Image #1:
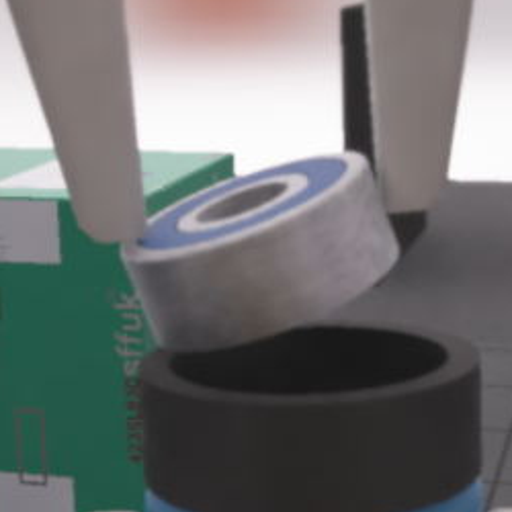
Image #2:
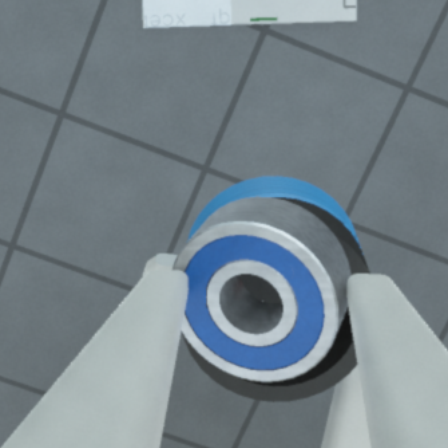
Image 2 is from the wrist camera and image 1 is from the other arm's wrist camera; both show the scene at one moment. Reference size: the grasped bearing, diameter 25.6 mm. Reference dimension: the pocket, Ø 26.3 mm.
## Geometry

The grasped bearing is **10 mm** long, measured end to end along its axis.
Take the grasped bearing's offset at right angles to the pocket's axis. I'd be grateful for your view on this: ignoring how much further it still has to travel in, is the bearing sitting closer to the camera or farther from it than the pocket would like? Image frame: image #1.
farther
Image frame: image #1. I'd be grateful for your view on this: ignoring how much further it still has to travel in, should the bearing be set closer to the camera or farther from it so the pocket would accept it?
closer
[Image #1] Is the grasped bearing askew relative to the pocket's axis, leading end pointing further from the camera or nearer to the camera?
further
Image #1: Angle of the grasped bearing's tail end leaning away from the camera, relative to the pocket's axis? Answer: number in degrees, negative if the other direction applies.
-6.2
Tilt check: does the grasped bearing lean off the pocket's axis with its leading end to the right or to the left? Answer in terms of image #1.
right
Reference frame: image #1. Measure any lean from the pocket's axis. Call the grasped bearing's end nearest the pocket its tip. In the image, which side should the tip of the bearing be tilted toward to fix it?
Left
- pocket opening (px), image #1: [308, 357]
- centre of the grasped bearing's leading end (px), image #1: [276, 291]
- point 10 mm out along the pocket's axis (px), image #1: [305, 252]
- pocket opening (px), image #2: [278, 313]
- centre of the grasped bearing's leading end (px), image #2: [269, 274]
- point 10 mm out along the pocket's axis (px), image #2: [282, 342]
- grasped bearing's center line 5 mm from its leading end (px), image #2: [260, 289]
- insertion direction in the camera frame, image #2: [0.00, -0.25, 0.97]
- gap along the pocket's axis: 4.8 mm
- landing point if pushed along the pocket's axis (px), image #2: [268, 262]
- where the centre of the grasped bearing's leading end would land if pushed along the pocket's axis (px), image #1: [277, 337]
